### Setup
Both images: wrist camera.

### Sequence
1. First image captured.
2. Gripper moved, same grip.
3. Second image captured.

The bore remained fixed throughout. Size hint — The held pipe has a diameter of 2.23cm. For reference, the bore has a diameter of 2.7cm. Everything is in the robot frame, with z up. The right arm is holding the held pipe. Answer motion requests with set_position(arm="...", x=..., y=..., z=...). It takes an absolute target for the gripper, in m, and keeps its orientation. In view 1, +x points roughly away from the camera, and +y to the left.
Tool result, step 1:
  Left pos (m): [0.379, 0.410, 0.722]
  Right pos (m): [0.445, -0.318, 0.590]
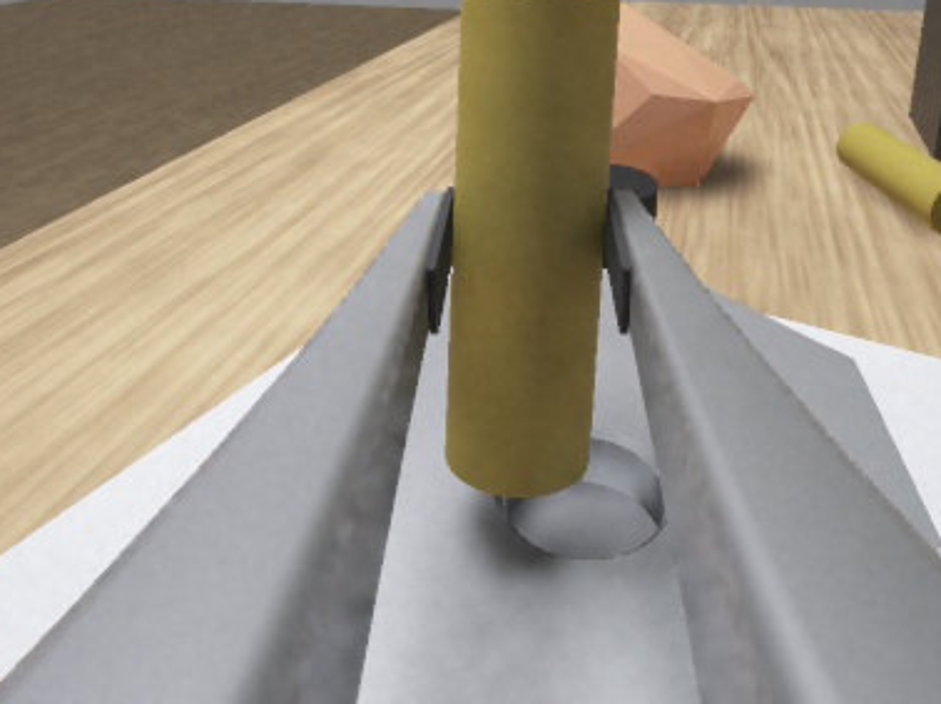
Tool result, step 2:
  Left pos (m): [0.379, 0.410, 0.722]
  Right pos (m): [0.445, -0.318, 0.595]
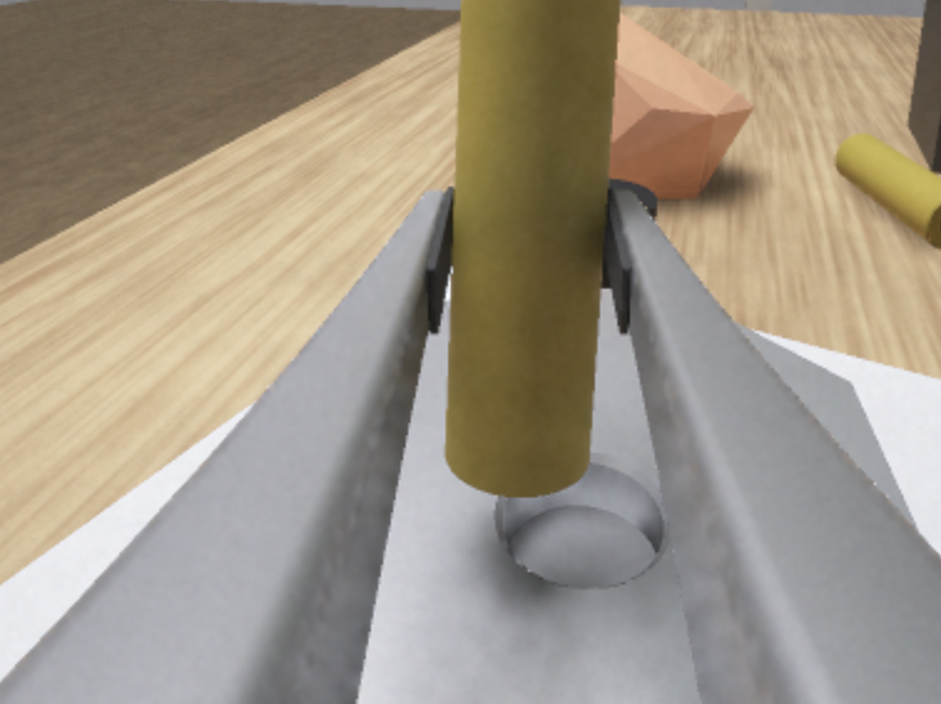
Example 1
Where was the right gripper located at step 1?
[0.445, -0.318, 0.590]
